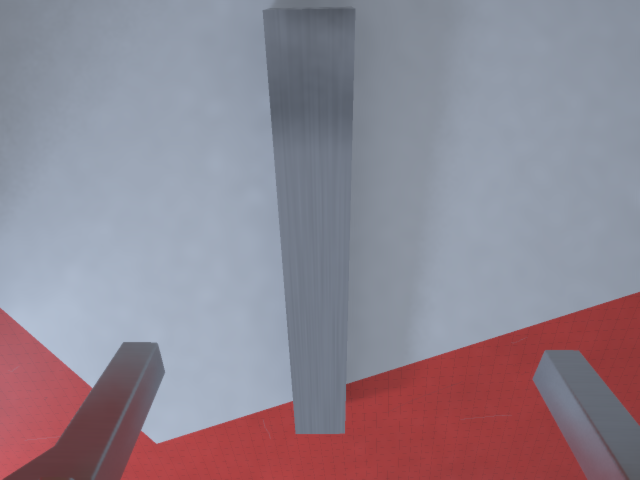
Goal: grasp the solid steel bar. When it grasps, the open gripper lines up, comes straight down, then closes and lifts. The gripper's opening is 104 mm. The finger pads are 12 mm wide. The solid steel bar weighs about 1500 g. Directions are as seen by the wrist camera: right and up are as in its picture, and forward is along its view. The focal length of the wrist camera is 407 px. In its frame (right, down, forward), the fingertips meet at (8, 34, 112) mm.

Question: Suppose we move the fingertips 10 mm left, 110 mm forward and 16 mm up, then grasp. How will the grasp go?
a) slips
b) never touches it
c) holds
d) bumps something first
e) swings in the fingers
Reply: c

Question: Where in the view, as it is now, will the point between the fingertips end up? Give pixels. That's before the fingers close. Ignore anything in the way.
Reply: (316, 273)
